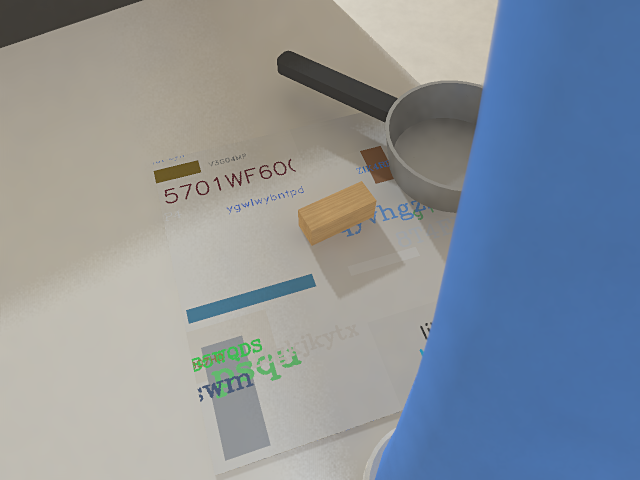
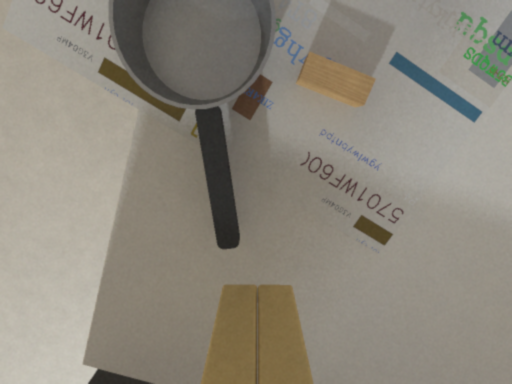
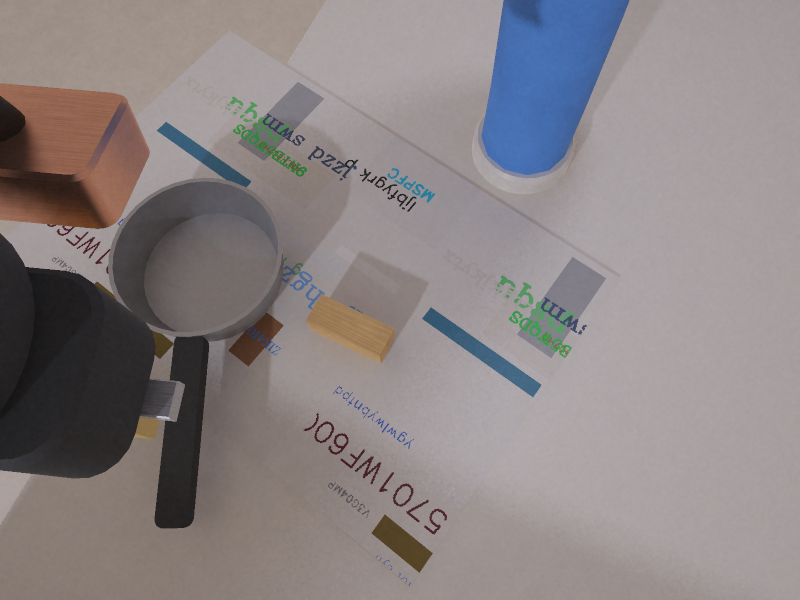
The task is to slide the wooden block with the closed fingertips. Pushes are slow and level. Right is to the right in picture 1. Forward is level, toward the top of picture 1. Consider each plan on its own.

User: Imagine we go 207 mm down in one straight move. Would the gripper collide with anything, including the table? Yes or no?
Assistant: Yes

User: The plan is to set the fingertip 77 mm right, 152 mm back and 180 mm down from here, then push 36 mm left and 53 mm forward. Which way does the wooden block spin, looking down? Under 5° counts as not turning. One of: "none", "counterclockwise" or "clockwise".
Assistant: counterclockwise

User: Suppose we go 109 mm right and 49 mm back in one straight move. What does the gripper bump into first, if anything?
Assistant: Nothing

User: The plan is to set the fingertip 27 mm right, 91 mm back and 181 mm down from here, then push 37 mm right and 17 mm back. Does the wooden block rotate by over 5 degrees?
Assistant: Yes.

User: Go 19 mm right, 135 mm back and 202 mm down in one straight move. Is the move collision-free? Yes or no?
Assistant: No

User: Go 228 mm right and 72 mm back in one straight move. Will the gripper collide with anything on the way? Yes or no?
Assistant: No

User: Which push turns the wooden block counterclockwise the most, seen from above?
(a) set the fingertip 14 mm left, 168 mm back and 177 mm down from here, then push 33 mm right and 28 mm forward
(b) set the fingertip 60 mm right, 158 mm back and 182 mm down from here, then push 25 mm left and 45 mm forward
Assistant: (b)

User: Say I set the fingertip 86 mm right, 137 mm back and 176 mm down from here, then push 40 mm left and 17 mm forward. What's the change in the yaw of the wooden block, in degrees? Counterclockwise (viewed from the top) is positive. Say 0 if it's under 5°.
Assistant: 20

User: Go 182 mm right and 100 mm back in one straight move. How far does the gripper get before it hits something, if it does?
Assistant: All the way
